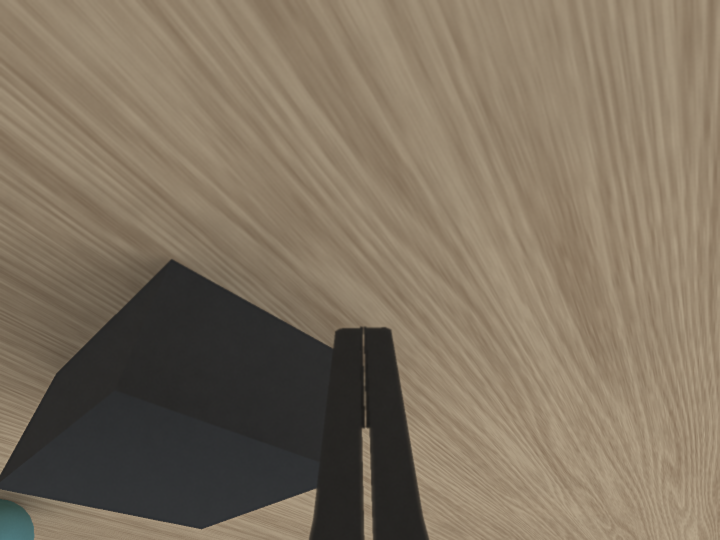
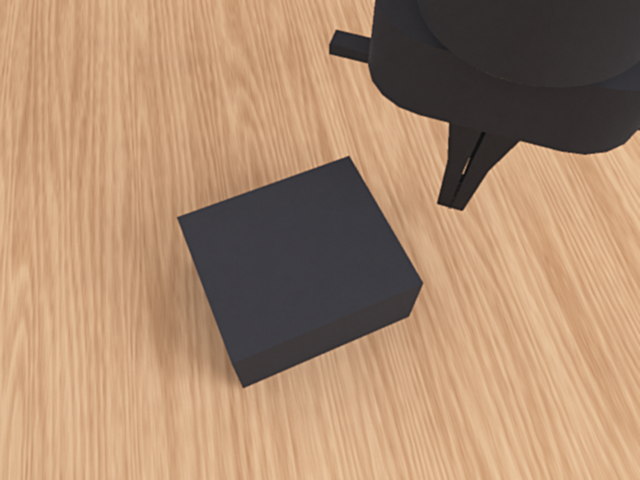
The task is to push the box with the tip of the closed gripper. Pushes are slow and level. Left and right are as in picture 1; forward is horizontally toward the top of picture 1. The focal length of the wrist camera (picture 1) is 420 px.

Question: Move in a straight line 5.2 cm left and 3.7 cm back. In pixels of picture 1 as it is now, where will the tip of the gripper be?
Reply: (196, 405)

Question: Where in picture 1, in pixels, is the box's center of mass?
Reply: (189, 418)

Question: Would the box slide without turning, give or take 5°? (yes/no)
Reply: no

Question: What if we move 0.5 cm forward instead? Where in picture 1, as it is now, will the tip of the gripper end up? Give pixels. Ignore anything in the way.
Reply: (363, 322)

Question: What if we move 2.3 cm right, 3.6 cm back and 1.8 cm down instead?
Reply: (429, 351)

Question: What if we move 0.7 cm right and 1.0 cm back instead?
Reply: (388, 356)

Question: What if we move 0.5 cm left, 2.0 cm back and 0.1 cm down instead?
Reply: (346, 373)

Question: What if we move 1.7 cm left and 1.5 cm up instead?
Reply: (289, 390)

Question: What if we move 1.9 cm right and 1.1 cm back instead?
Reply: (432, 356)
